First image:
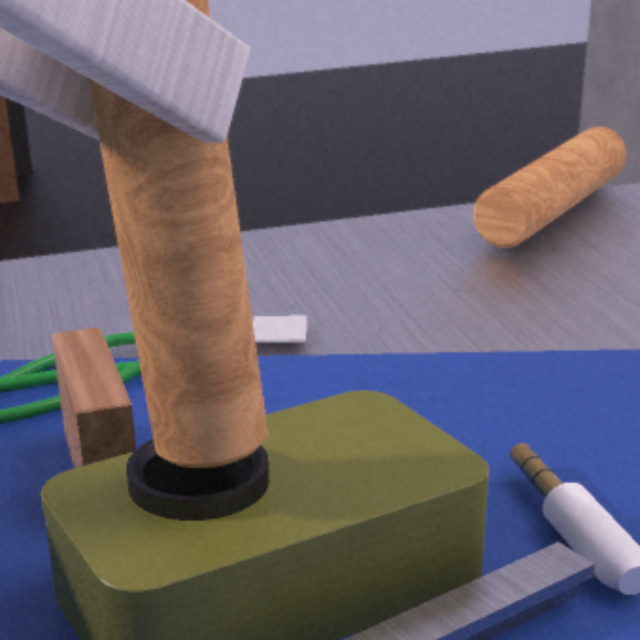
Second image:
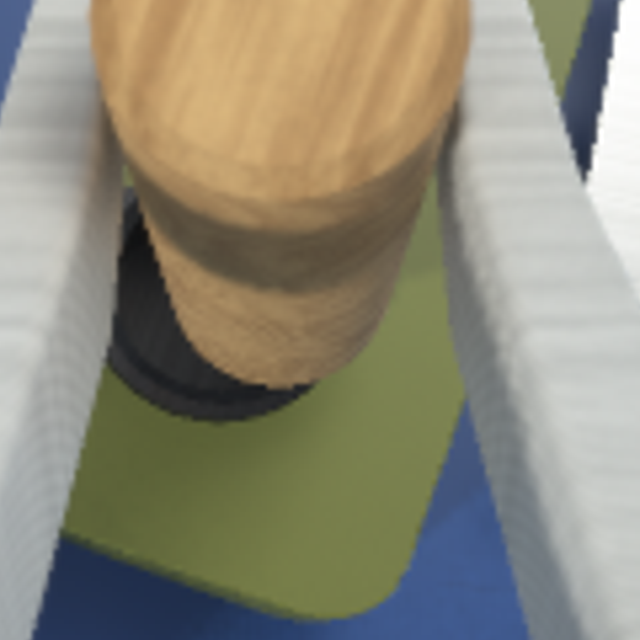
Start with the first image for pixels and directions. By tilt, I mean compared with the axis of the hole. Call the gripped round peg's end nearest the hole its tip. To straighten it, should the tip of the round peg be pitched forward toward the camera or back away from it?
The tip should be pitched back away from the camera.

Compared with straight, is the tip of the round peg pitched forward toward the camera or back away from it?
The tip is pitched forward toward the camera.

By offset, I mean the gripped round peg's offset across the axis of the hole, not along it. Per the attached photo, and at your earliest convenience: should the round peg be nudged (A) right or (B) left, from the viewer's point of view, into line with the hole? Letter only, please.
B

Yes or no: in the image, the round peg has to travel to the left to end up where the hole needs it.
Yes

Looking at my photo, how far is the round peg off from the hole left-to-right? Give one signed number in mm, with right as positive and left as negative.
+4.0 mm

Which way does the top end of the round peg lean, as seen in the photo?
Left

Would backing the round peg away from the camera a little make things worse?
No
